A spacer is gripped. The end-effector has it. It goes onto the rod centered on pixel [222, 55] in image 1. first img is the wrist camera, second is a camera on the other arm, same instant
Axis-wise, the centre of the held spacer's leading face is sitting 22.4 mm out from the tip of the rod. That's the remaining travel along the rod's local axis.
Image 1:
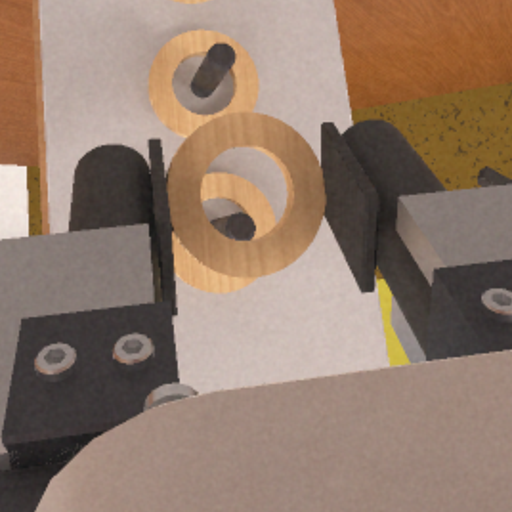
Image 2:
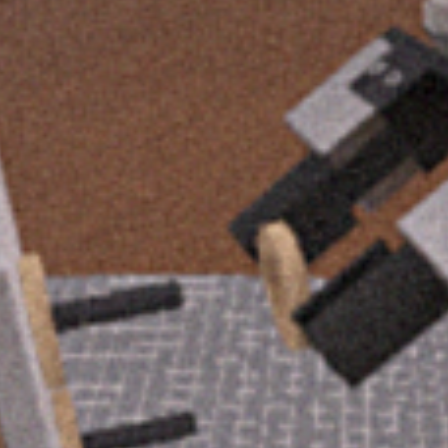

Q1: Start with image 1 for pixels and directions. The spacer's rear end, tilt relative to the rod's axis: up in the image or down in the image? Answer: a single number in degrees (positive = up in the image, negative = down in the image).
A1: -4

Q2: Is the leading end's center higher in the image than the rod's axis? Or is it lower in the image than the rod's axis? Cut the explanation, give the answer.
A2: Lower

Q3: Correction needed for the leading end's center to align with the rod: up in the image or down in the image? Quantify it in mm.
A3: 32.6 mm up
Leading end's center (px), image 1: (242, 193)
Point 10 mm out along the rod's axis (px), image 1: (230, 43)
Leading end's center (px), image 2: (276, 289)
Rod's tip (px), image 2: (195, 423)
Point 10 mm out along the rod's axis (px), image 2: (234, 415)
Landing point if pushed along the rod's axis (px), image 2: (180, 306)
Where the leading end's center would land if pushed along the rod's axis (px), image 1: (222, 201)
